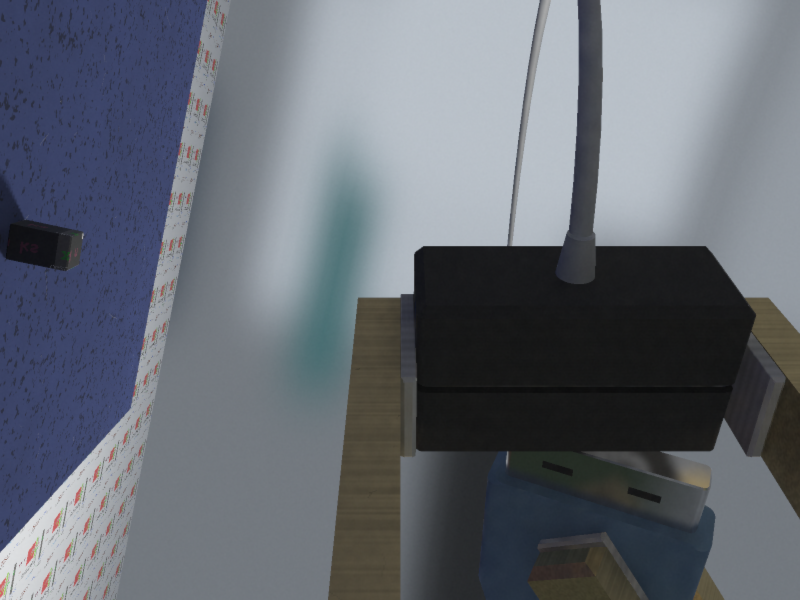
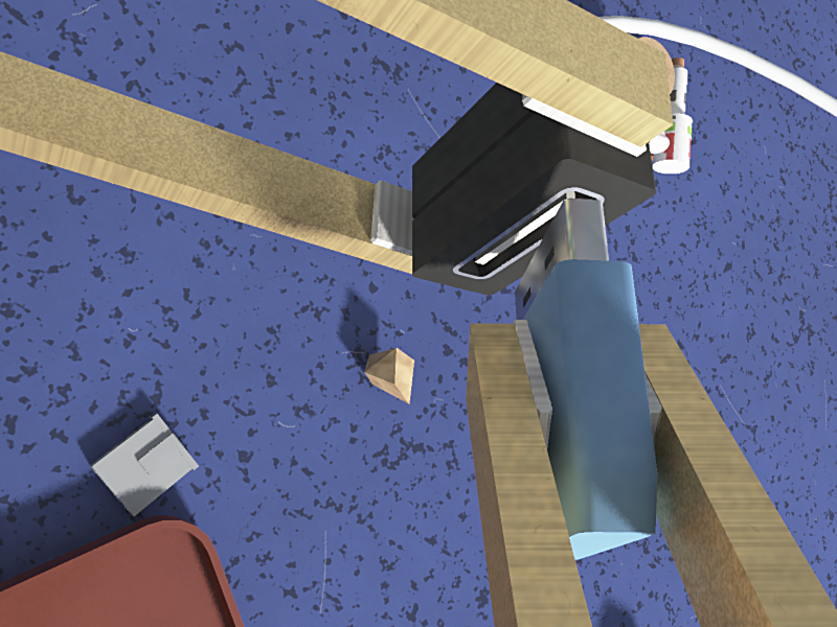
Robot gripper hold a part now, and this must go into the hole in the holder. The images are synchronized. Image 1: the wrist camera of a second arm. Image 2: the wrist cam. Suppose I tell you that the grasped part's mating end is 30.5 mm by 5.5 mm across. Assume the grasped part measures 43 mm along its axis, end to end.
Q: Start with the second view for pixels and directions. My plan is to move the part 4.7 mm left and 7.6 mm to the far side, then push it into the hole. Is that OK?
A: No. Roll the part 24° clockwise, as seen from its tail end. Then make that move, and guide it straight in.
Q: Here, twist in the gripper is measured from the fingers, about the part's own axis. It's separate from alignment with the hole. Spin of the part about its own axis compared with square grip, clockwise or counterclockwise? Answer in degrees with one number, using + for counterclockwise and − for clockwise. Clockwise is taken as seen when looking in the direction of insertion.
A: -4
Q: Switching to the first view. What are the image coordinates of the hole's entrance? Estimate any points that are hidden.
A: (554, 409)
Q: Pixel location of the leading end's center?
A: (608, 448)
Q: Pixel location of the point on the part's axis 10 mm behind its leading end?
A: (598, 492)
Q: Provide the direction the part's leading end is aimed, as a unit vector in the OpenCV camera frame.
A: [0.00, -0.84, -0.55]
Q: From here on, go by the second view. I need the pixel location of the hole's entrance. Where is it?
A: (522, 238)
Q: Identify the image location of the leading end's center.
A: (553, 251)
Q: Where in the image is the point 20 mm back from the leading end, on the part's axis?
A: (564, 379)
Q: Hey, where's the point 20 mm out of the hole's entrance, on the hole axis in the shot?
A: (529, 354)
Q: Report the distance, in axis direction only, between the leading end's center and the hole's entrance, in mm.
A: 6.7
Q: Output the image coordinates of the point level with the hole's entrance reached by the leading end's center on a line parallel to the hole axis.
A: (550, 212)
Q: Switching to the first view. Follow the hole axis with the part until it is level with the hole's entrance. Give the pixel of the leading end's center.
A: (614, 415)
